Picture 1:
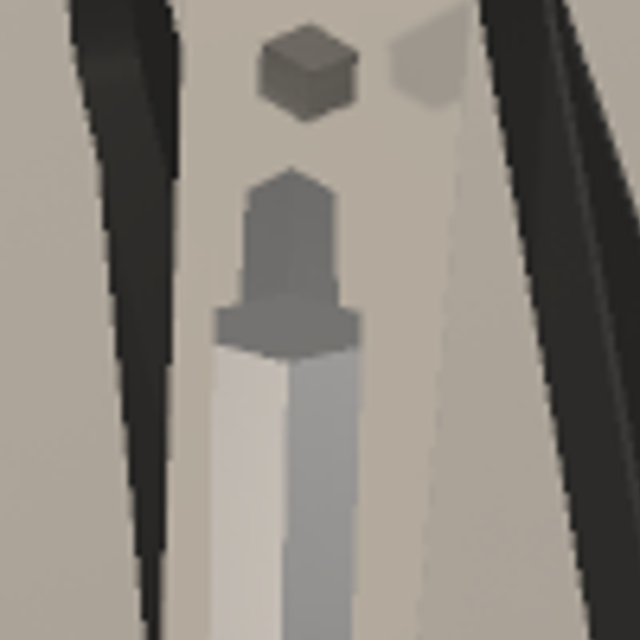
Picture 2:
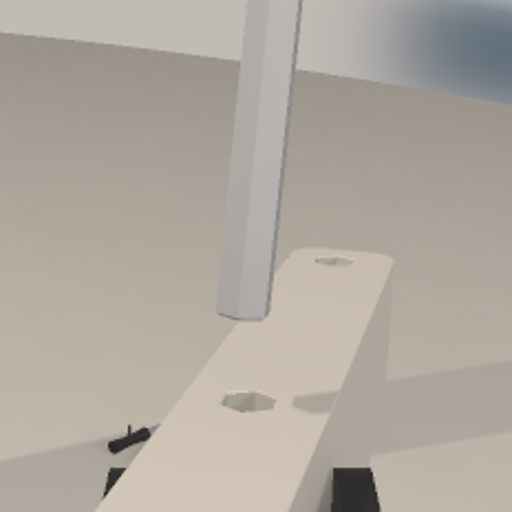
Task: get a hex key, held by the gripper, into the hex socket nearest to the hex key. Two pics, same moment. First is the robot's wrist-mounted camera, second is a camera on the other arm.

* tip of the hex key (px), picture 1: [290, 213]
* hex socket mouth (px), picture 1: [307, 74]
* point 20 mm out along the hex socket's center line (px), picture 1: [286, 223]
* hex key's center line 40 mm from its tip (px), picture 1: [283, 515]
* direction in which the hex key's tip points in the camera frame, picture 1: [0.03, -0.47, 0.88]
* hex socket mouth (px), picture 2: [248, 400]
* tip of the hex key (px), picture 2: [242, 315]
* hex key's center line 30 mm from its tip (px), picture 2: [270, 47]
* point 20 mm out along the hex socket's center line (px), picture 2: [252, 236]
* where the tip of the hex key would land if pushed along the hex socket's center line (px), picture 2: [240, 412]
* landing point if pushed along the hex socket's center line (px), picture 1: [303, 127]

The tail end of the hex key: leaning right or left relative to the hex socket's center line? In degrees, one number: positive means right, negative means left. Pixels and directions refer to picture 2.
4

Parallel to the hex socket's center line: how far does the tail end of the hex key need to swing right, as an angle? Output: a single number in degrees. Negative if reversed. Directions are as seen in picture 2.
-4

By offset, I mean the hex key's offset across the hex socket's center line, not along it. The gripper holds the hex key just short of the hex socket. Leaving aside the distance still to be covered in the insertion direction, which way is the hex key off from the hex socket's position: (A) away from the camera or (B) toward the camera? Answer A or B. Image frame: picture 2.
B

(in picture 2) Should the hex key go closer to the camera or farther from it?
Farther

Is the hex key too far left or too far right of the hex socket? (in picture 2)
left

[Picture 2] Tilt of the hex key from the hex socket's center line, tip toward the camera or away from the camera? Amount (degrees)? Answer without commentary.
toward, 5 deg

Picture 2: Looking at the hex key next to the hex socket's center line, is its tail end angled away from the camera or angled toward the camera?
away
